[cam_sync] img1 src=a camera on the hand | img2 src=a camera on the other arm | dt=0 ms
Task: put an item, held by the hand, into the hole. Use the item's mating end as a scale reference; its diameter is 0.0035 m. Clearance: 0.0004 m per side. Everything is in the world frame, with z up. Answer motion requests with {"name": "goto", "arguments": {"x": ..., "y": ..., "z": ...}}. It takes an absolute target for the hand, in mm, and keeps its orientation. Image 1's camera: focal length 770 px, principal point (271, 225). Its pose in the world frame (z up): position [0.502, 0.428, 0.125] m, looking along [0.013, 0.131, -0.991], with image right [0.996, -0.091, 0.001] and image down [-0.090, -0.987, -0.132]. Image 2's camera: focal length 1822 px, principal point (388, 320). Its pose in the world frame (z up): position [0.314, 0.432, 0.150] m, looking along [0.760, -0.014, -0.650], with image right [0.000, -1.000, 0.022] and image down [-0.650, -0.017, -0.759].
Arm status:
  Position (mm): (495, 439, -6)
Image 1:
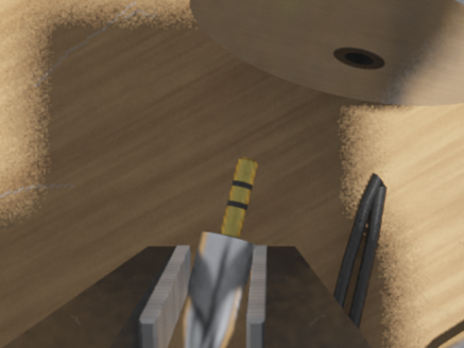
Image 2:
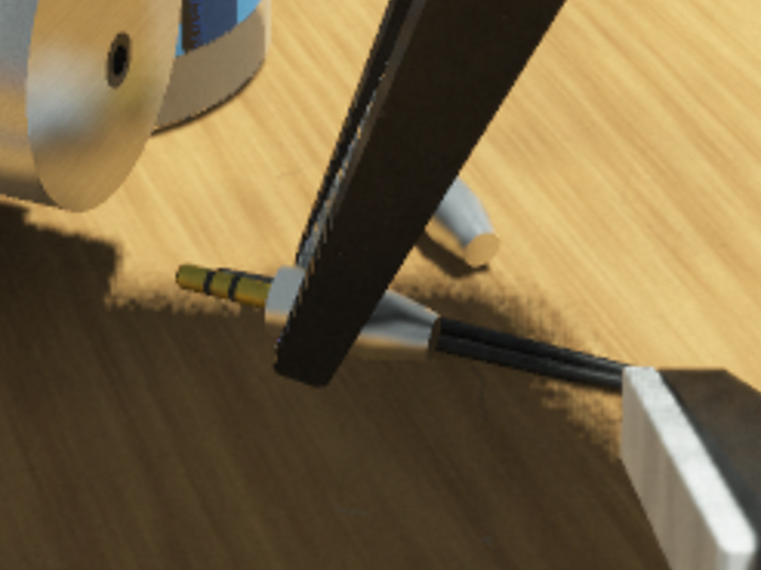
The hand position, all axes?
(495, 439, -6)

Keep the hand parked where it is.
{"name": "goto", "arguments": {"x": 495, "y": 439, "z": -6}}
